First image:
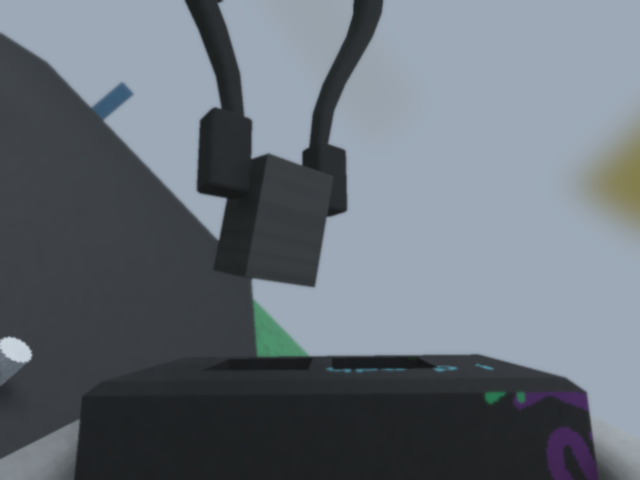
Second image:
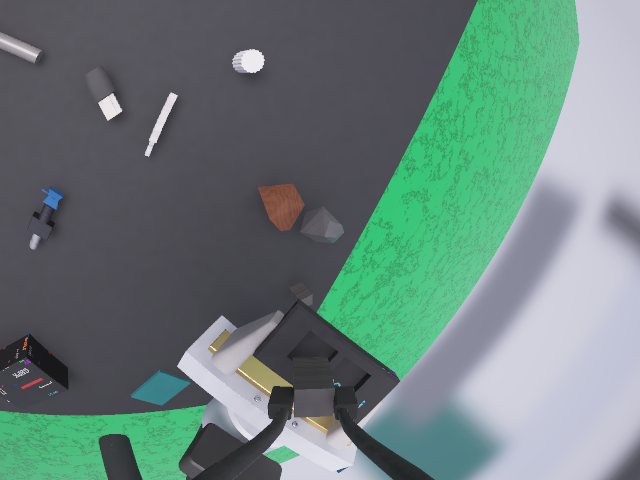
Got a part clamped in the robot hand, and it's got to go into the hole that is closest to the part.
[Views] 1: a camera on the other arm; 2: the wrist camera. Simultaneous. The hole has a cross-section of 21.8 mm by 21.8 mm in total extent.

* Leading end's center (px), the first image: [262, 278]
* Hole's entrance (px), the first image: [263, 363]
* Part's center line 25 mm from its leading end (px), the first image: [281, 175]
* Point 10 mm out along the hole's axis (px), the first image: [264, 319]
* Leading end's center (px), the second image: [309, 370]
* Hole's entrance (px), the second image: [312, 354]
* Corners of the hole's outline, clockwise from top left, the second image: [310, 330], [338, 352], [315, 377], [286, 356]
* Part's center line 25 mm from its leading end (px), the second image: [313, 401]
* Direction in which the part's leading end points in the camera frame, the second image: [-0.08, -0.18, 0.98]
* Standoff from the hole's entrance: 19.3 mm
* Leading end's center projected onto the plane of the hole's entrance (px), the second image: [310, 357]
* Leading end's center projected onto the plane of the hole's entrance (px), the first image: [261, 364]

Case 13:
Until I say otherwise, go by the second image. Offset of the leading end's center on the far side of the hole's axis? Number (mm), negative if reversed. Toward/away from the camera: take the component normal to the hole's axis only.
1.7

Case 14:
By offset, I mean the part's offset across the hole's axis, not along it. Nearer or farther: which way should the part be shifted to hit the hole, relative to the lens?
Nearer

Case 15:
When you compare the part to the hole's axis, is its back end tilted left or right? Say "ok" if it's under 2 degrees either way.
Right

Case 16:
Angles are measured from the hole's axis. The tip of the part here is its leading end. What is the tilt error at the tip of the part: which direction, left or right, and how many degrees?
Left, 4.9°

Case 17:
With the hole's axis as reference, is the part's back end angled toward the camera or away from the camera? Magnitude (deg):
Away, 10.3 degrees

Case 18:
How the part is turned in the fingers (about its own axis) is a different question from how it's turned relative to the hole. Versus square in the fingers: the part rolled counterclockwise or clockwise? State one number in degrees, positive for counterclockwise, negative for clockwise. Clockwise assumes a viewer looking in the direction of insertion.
-1.5

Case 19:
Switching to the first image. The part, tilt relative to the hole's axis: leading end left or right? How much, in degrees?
Left, 9.3 degrees

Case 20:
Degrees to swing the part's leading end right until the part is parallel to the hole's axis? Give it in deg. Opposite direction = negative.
9.3
